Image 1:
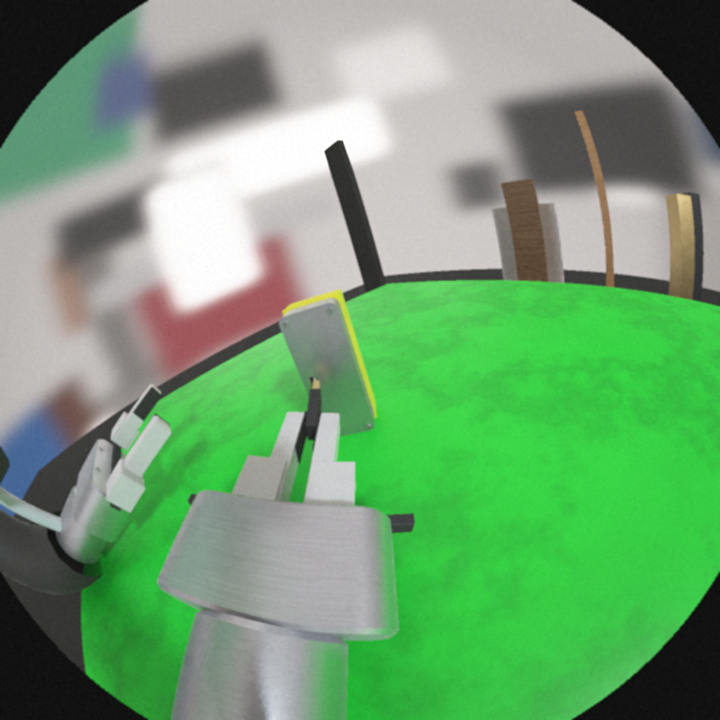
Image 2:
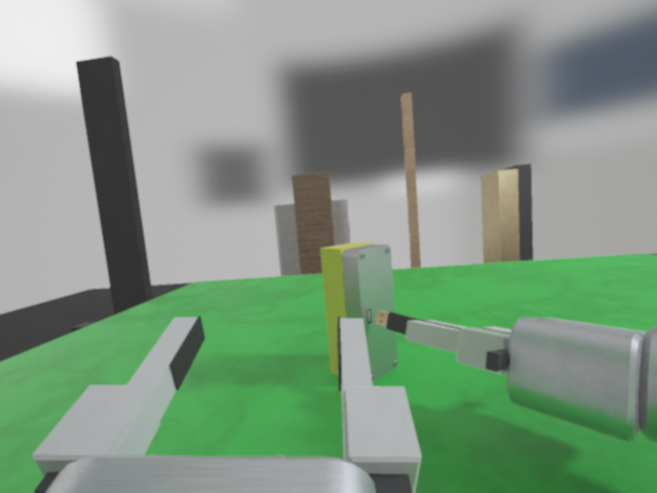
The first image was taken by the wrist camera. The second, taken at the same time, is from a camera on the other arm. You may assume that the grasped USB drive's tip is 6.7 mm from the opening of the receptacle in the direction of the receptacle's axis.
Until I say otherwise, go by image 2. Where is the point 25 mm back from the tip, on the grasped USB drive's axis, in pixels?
(403, 324)
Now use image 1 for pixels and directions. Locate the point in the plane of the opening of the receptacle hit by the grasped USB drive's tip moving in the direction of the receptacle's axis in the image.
(318, 382)
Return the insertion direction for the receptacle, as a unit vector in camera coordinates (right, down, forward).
[0.00, -0.42, 0.91]
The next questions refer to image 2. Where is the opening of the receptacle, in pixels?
(369, 316)
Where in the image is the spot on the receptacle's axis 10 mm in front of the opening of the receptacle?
(378, 318)
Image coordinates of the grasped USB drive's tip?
(377, 316)
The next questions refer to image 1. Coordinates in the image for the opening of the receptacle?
(314, 383)
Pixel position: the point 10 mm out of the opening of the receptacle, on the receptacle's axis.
(312, 389)
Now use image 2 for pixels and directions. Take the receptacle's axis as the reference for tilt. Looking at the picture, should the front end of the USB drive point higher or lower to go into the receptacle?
lower
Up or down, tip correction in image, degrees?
Down 3°
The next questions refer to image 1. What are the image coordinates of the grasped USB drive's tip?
(316, 386)
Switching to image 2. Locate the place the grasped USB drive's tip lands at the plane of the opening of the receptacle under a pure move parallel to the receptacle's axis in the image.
(371, 315)
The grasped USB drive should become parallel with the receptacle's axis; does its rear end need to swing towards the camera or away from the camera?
towards
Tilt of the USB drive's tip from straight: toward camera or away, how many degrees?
Toward, 5°
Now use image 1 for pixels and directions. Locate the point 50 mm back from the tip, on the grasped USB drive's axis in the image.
(312, 432)
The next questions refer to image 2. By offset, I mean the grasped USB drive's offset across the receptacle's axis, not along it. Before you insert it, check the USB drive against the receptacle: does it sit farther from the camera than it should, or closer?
Farther
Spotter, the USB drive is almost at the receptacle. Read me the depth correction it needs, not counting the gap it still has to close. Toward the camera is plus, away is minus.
+2.6 mm
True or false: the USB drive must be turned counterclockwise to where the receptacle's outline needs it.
True
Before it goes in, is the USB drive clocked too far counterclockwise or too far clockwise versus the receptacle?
clockwise
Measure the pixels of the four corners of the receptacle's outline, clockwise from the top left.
(366, 310), (370, 308), (371, 322), (368, 324)
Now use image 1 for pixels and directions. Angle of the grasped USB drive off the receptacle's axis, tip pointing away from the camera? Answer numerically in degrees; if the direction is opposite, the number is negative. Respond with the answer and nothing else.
-2
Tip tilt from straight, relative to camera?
2° toward the camera.
